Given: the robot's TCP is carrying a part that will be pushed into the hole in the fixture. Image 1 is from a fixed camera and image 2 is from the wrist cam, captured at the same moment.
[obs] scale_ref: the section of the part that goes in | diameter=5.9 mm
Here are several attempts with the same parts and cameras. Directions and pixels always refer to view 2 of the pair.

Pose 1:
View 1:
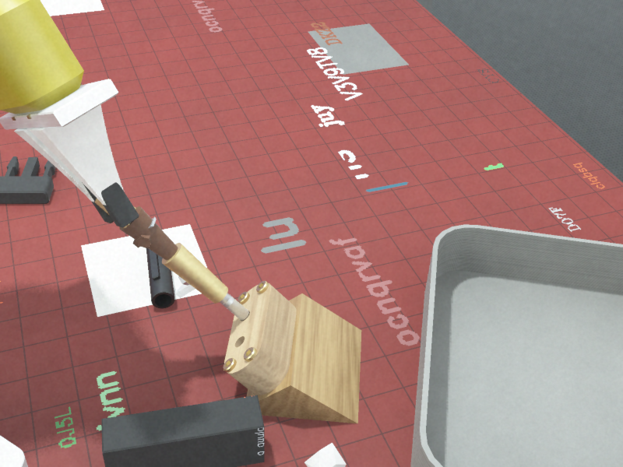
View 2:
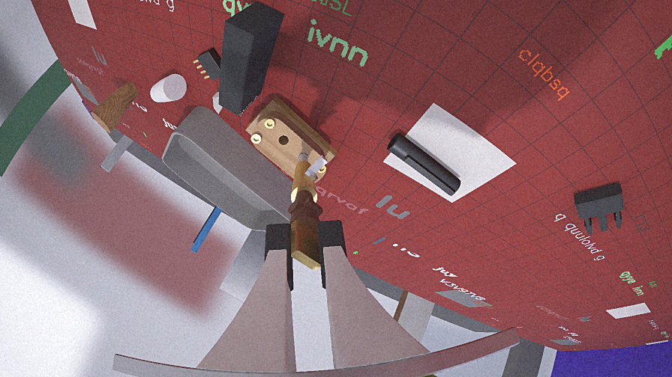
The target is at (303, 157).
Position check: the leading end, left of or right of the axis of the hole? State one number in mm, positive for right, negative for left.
0
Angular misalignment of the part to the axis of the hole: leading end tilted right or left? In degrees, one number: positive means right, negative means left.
0
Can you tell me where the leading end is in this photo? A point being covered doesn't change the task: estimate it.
(303, 157)
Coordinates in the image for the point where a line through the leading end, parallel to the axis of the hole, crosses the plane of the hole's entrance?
(303, 157)
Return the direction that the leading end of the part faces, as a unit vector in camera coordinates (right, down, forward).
[-0.12, -0.51, 0.85]

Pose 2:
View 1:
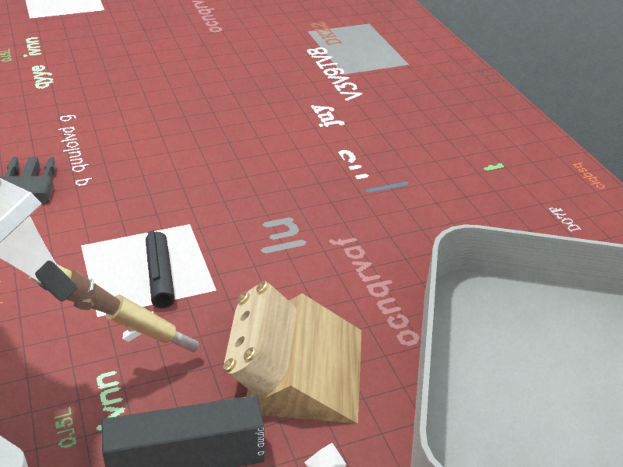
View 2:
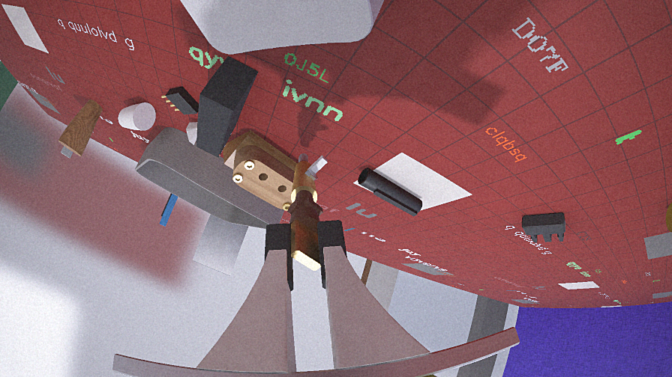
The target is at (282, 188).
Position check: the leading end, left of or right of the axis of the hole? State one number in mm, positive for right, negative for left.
18
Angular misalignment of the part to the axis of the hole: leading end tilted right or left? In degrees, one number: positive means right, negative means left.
7
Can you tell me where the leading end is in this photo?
(303, 157)
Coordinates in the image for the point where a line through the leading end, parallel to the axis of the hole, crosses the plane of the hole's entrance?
(302, 154)
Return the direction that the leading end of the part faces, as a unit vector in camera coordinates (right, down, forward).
[-0.12, -0.51, 0.85]

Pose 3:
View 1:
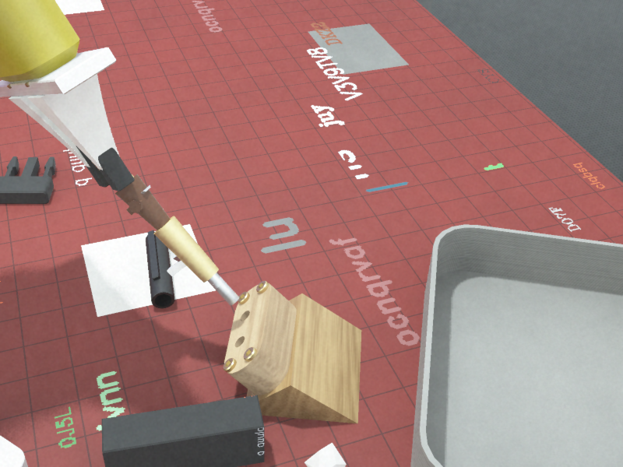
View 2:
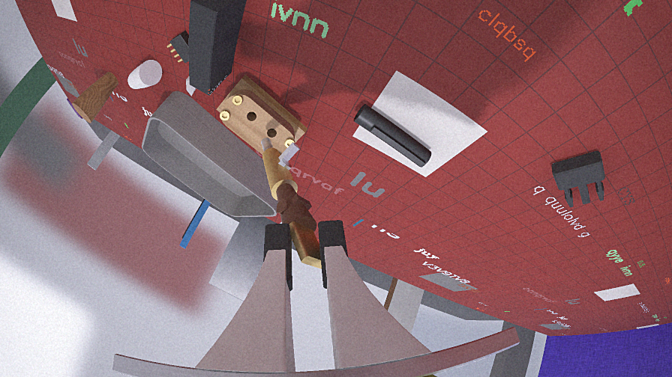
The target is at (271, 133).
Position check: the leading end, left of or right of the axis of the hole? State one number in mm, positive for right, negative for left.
-3
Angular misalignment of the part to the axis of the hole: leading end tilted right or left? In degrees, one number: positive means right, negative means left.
-15
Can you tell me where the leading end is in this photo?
(265, 141)
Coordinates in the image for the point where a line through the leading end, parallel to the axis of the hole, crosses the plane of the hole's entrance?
(267, 135)
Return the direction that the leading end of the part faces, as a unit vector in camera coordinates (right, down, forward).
[-0.38, -0.62, 0.69]
